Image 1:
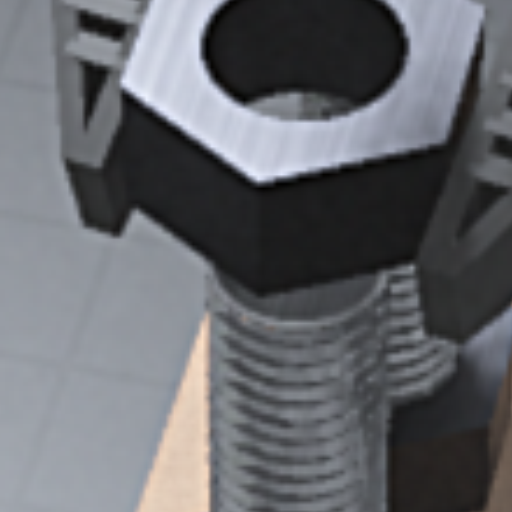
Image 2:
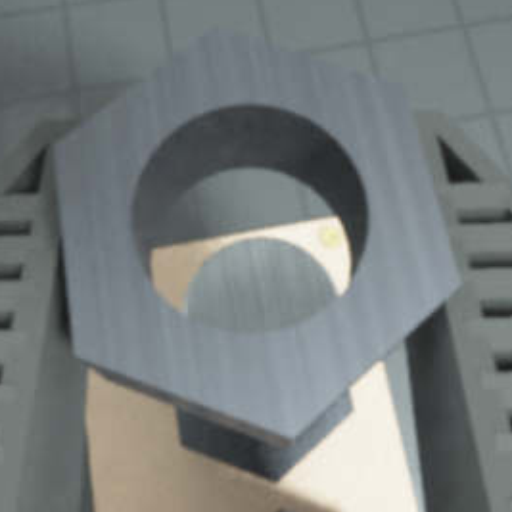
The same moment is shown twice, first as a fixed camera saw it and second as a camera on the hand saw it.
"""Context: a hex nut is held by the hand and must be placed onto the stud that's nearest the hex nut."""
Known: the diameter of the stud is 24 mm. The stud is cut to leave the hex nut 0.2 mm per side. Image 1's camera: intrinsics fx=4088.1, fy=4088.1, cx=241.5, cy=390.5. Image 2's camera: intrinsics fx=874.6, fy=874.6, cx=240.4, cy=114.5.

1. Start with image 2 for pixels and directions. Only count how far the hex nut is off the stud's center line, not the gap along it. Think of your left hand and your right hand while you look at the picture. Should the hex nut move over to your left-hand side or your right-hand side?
It should move over to the right-hand side.
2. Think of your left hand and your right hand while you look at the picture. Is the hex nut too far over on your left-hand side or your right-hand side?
It's too far over on the left-hand side.
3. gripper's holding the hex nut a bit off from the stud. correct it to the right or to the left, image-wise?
to the right
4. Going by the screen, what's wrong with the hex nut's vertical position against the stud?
It's high
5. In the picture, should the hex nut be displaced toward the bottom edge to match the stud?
Yes
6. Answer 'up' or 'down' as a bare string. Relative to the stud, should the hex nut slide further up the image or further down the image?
down
